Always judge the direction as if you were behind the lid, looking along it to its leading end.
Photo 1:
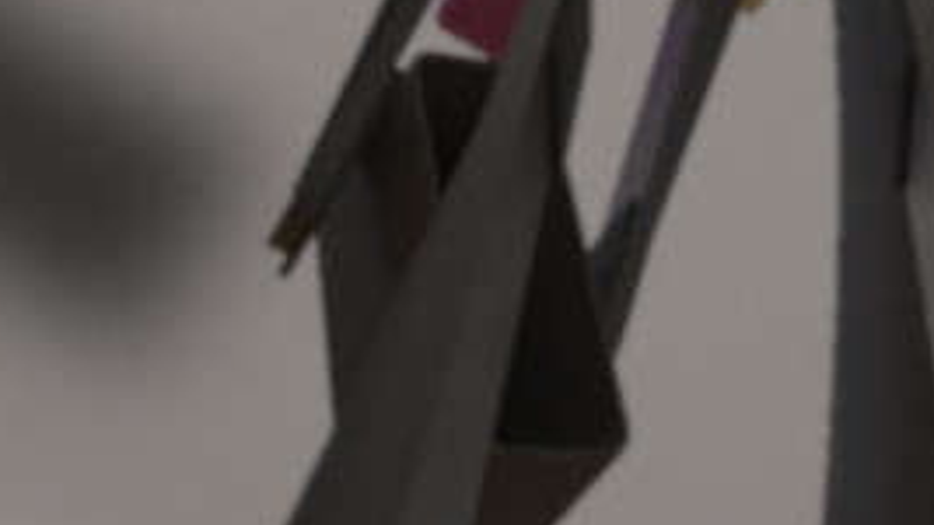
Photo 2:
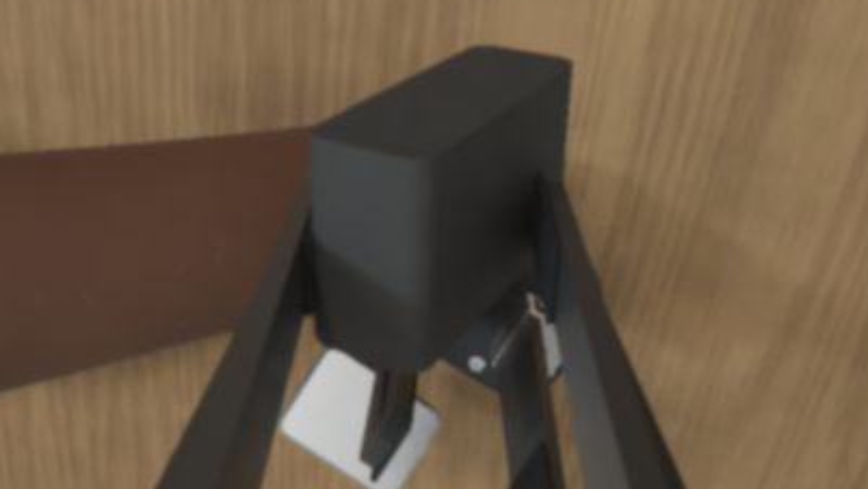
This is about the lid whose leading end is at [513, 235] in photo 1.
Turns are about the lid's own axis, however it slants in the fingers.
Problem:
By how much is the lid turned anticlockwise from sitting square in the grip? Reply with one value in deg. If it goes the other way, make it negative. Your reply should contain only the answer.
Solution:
-28
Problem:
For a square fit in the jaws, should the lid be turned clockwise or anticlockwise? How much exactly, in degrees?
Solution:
anticlockwise, 28 degrees
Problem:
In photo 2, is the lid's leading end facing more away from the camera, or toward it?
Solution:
away
